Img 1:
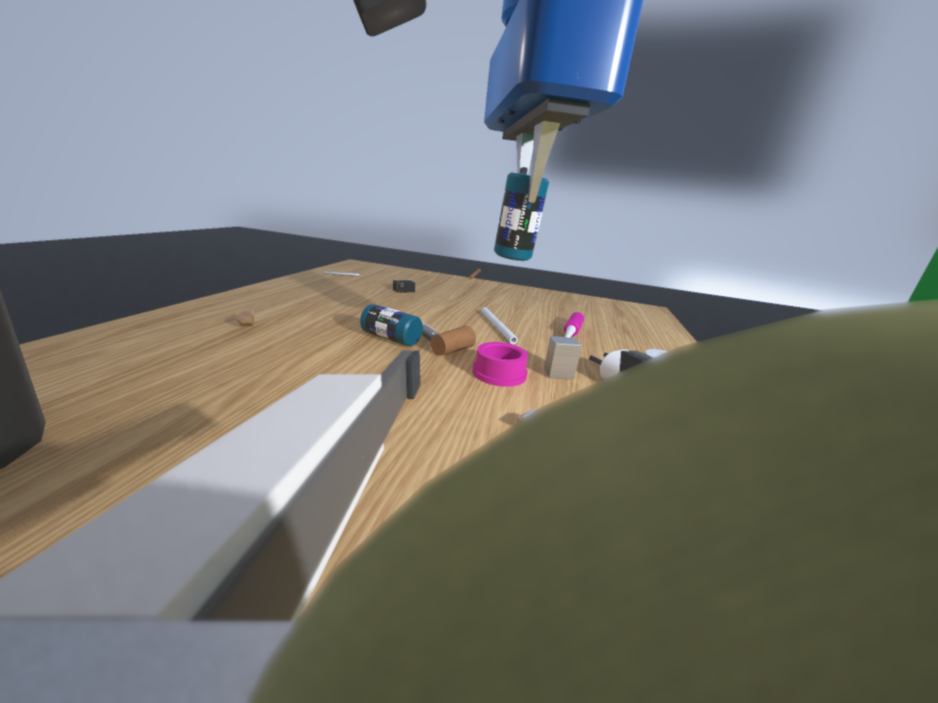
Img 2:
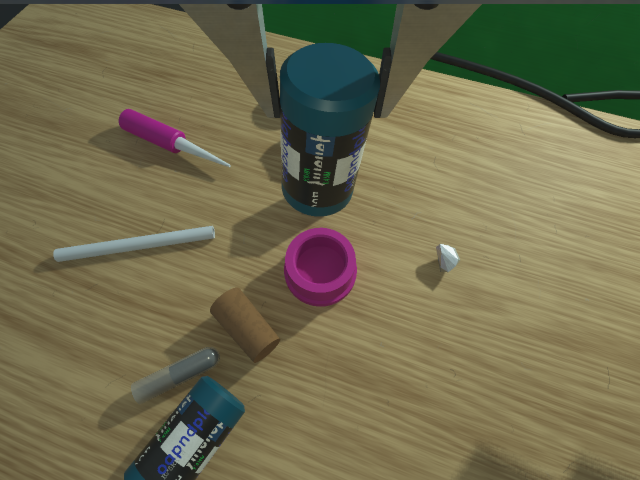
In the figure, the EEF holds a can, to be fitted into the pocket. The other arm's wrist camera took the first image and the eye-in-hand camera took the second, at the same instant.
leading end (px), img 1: (512, 256)
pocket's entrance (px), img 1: (502, 351)
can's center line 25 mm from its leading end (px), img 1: (519, 221)
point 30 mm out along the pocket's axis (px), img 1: (507, 316)
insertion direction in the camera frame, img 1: [-0.10, 0.92, 0.38]
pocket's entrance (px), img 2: (320, 258)
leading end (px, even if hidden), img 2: (317, 189)
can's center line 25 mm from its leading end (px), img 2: (322, 146)
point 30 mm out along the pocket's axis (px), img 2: (320, 235)
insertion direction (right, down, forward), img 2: [0.00, 0.45, 0.89]
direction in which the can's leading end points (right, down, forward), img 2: [-0.08, 0.49, 0.87]
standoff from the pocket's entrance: 76.4 mm
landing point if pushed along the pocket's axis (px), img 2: (318, 263)
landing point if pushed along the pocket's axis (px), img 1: (499, 350)
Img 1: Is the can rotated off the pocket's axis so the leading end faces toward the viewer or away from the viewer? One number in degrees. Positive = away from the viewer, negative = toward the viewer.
4
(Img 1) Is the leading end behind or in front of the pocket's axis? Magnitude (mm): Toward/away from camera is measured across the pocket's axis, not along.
behind, 0.8 mm
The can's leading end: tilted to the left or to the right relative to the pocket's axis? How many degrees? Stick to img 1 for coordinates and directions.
left, 4°
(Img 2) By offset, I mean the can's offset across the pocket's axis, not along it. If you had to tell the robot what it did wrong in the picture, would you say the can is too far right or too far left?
I'd say it's too far left.
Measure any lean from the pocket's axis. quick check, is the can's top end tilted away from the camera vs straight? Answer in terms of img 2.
yes
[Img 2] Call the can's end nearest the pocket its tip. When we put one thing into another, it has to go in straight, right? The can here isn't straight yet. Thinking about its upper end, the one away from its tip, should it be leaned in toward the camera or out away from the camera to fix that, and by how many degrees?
In toward the camera, 3 degrees.
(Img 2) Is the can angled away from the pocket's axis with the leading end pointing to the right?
no
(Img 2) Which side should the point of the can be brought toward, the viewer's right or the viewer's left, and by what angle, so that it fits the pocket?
The viewer's right, 4°
